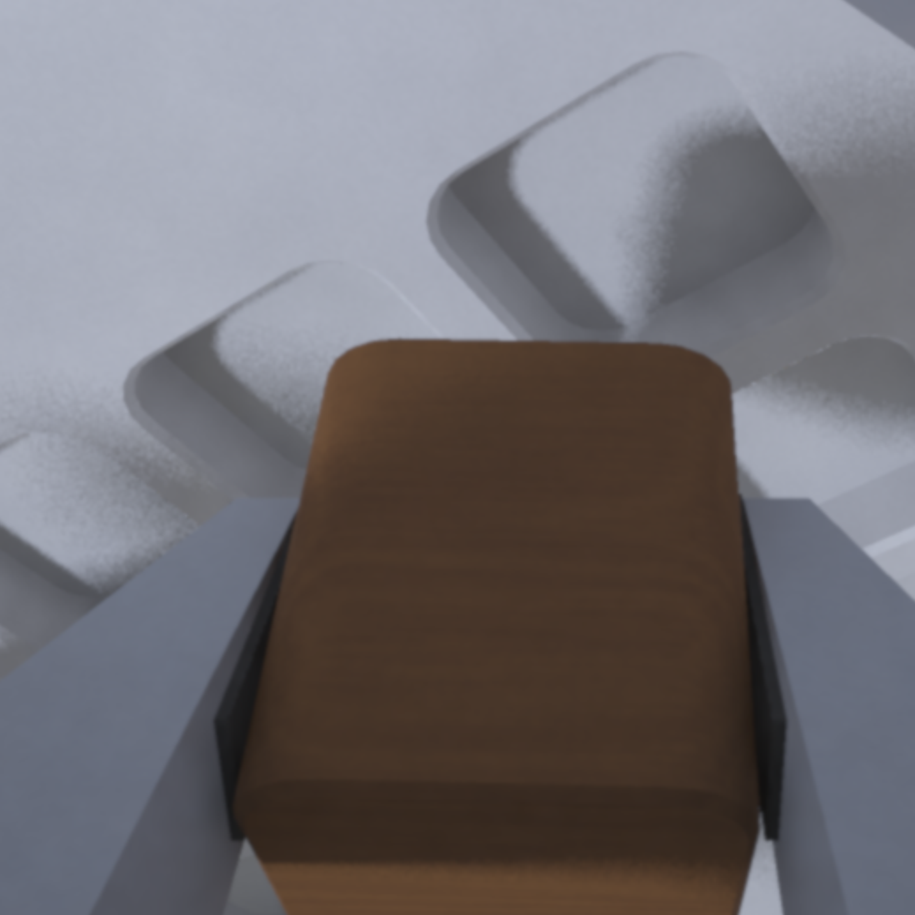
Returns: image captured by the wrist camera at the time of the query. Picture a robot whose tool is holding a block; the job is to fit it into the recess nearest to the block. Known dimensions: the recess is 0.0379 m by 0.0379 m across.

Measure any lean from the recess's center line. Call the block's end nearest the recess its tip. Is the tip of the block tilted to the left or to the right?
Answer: The tip is tilted to the right.
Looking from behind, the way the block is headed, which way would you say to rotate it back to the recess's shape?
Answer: Counterclockwise.
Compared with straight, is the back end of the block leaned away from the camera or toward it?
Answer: Away from the camera
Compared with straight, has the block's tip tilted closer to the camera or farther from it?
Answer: Closer to the camera.
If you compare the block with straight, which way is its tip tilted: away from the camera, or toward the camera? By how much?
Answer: Toward the camera, 8 degrees
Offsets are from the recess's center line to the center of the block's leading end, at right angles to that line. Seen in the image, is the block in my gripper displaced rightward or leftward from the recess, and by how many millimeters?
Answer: Leftward, 13.0 mm
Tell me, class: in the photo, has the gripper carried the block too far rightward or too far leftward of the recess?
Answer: It has carried it too far leftward.
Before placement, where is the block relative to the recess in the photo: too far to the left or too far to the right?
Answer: It's too far to the left.
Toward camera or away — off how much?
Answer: 2.5 mm away from the camera.
